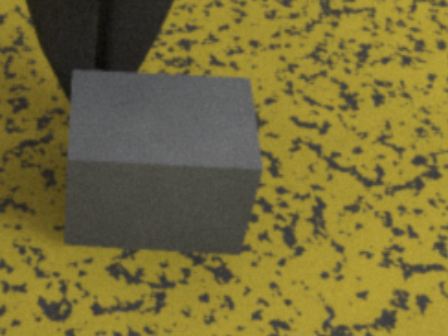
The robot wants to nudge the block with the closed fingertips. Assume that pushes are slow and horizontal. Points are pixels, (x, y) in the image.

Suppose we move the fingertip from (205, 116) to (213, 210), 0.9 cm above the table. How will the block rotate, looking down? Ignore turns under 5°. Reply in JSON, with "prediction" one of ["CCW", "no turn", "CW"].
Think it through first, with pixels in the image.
In the image, it goes mostly down.
The center of mass is at (156, 162). Projected to the push's height, it's at (152, 188).
The push's line passes right of the center of mass.
Pushing down, right of the center of mass, turns it clockwise.
Answer: {"prediction": "CW"}
